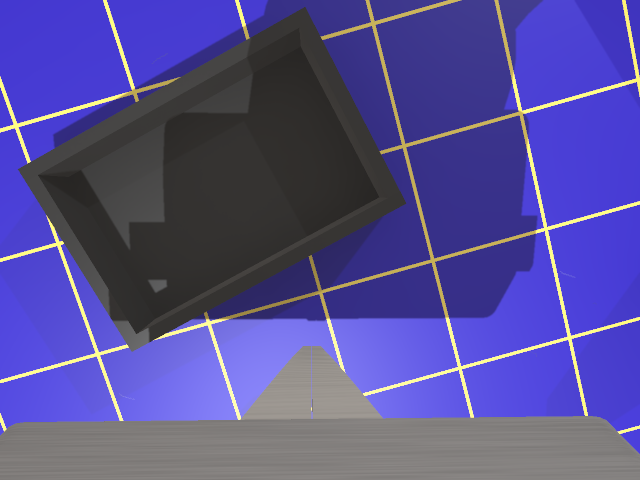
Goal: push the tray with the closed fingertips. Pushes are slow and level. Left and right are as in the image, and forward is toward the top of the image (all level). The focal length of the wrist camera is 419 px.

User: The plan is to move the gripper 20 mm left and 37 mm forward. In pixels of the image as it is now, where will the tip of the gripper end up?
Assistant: (244, 234)

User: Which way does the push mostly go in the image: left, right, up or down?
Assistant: up

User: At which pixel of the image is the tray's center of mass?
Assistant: (223, 187)

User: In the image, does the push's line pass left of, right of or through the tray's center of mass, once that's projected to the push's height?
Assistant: Through it

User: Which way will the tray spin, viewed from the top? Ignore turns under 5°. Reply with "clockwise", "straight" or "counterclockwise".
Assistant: straight

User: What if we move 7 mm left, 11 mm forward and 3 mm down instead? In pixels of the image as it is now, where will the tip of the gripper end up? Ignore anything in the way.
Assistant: (288, 313)
